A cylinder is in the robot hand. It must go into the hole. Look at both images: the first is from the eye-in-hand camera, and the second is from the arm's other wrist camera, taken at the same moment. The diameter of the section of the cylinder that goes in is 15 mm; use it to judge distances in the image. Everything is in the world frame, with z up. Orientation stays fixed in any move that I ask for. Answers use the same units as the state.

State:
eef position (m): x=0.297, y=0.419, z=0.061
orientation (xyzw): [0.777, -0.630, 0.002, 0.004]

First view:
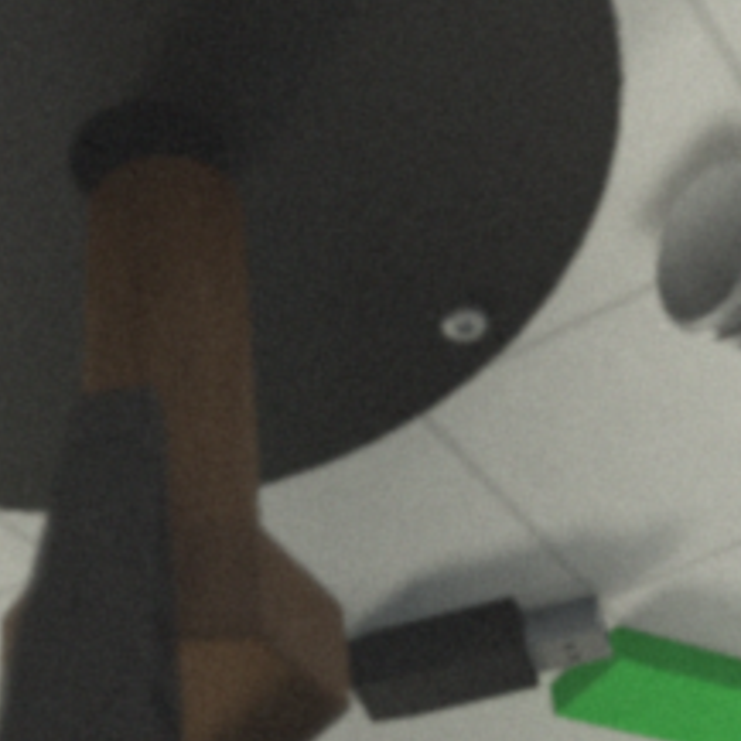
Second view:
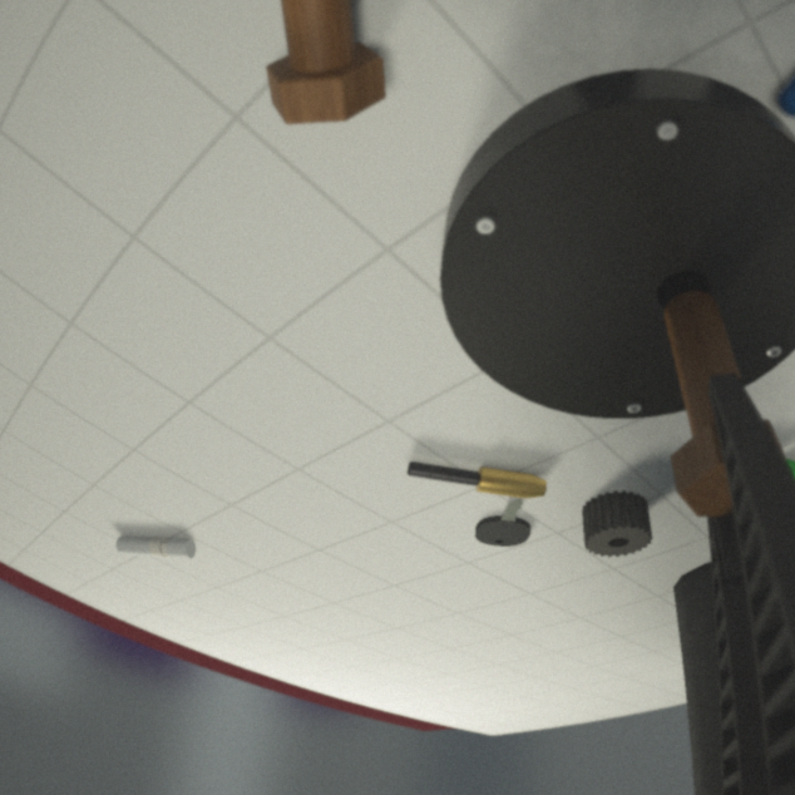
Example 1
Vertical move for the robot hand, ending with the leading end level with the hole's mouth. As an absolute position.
x=0.297, y=0.419, z=0.057
